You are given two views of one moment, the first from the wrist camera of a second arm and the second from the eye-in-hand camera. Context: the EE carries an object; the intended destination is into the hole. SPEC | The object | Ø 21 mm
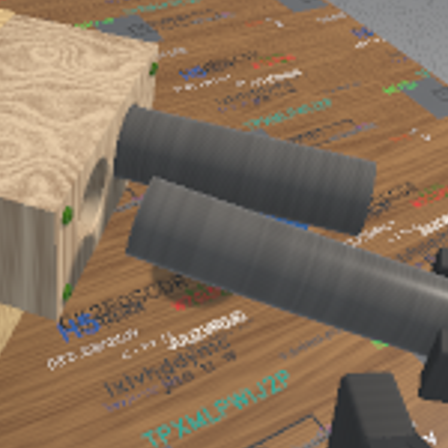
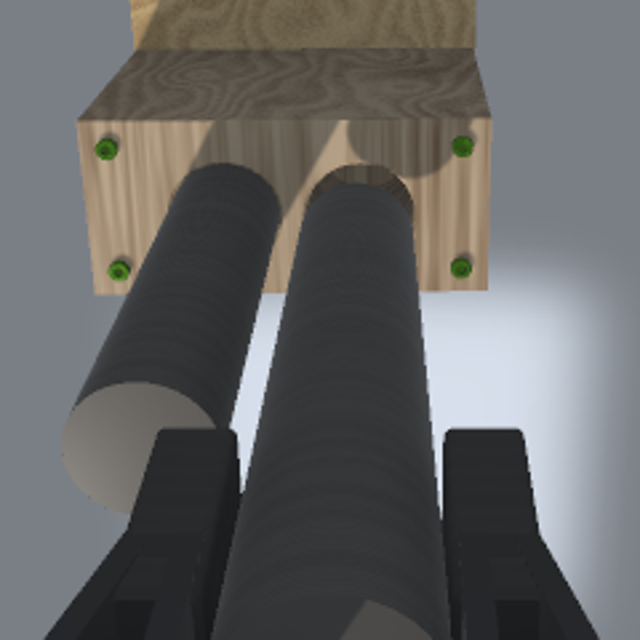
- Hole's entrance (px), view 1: [93, 200]
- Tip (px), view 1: [140, 215]
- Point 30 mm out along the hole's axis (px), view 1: [207, 229]
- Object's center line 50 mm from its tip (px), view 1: [327, 281]
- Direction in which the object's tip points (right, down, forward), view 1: [-0.94, -0.32, 0.14]
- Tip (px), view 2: [356, 237]
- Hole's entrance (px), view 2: [360, 214]
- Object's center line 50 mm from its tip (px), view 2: [348, 372]
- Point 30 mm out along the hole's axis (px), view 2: [355, 294]
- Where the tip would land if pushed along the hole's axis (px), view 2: [358, 207]
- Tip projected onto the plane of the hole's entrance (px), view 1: [94, 203]
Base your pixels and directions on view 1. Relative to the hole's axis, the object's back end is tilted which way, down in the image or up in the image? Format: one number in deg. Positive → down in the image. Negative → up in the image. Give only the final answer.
5
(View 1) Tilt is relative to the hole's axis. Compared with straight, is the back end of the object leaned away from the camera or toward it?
Away from the camera
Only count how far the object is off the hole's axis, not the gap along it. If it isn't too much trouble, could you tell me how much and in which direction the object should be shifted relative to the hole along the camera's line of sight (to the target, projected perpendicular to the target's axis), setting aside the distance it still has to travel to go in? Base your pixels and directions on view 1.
1.3 mm toward the camera
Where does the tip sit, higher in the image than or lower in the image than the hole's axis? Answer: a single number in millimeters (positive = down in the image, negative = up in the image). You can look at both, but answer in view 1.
0.8
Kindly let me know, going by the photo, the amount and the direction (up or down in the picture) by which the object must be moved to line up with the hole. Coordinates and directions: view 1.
Up, 0.8 mm
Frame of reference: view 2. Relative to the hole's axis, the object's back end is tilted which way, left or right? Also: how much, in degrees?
0 degrees
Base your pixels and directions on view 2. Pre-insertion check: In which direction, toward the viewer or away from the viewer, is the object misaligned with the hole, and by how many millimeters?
Toward the viewer, 1.4 mm
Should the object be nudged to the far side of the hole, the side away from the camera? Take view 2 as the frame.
Yes
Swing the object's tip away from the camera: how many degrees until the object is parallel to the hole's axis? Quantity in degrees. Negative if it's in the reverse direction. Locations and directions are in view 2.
-7
